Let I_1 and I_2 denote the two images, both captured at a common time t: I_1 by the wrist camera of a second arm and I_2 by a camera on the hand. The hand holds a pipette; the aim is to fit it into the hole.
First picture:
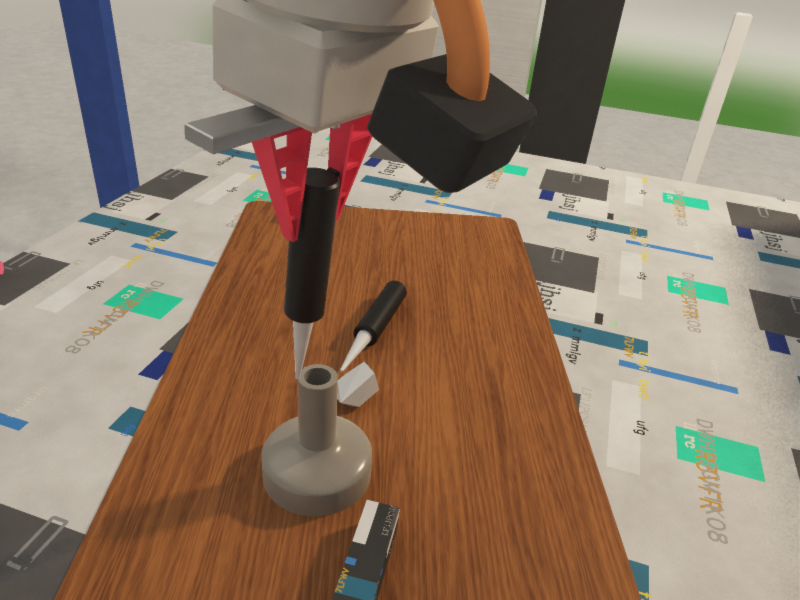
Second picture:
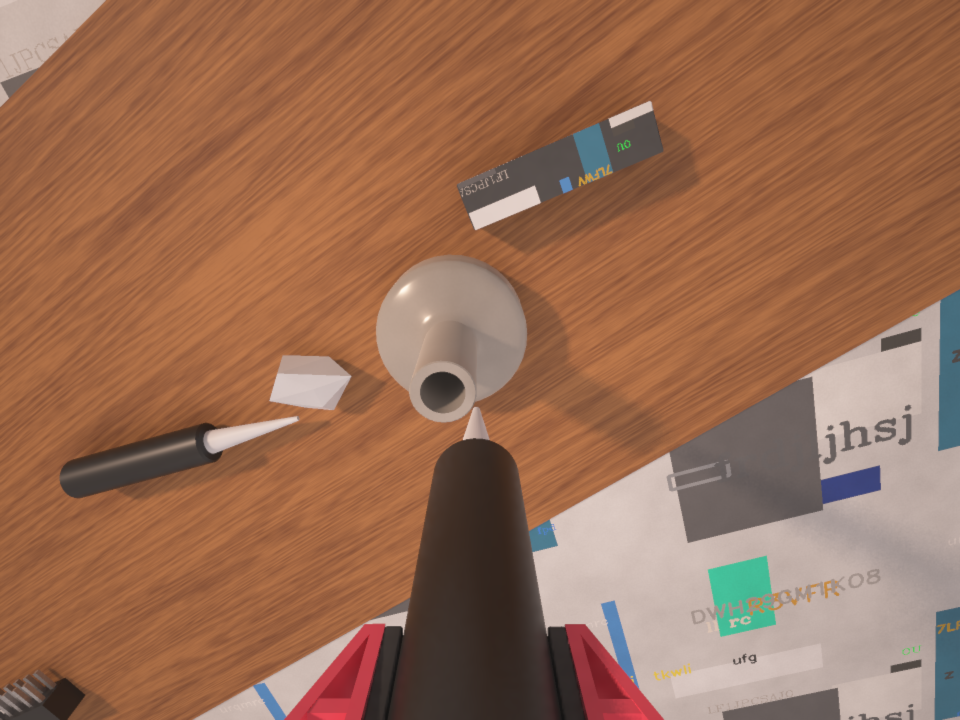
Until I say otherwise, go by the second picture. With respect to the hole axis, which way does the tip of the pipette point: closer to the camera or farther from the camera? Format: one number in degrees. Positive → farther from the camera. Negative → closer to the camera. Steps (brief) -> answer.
If it were straight, the pipette would be seen about 26° from end-on
It's seen about 20° from end-on
Its rear end leans 26 - 20 = 6° closer to the camera, so its tip points farther from the camera
=> 6
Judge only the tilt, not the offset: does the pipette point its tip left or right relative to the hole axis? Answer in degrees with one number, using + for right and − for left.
1
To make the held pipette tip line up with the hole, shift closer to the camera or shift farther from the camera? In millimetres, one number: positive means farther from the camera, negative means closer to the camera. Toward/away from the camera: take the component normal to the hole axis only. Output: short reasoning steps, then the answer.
The second picture: tip at (476,410), hole at (442,392)
The first picture: tip at (297,377), hole at (317,376)
Let g be the gap along the axis, d the offset away from the second picture's camera, and s the offset to the right in the second picture
s ≈ 10.9 mm
In the second picture it looks 3.7 mm out along the axis: 0.42 g + 0.91 d - 0.08 s = 3.7
In the first picture it looks -0.7 mm out along the axis: 0.77 g + 0.46 d - 0.45 s = -0.7
Solving: g = 3.4 mm, d = 3.5 mm
=> -3.5
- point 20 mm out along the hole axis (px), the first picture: (317,346)
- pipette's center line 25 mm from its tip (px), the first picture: (301,341)
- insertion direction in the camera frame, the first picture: [-0.07, 0.84, 0.54]
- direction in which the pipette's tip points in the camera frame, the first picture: [-0.16, 0.79, 0.59]
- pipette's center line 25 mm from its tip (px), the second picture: (476,442)
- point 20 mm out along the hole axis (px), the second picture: (438,422)
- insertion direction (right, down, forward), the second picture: [0.00, -0.35, 0.94]
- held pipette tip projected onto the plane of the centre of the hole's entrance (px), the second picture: (476,405)
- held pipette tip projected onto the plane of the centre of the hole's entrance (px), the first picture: (297,382)
